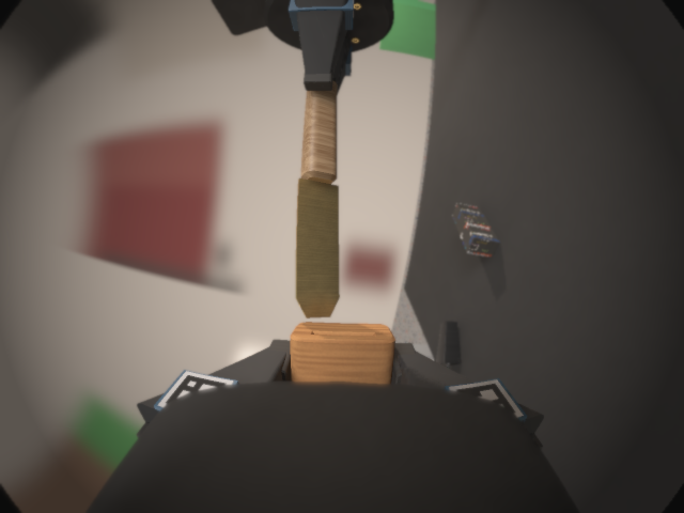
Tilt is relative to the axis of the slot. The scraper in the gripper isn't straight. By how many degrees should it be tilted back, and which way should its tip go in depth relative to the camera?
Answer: 10°, tip away from the camera
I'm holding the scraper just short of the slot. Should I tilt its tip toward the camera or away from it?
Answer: Away from the camera.
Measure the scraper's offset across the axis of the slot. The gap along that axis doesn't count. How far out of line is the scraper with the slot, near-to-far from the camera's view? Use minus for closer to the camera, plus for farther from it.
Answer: +18 mm
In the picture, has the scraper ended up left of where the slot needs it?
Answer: Yes
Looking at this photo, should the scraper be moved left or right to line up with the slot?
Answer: It should be moved right.
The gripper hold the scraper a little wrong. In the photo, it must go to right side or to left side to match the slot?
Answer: Right side
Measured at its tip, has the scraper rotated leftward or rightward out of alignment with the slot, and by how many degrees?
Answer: Rightward, 2°
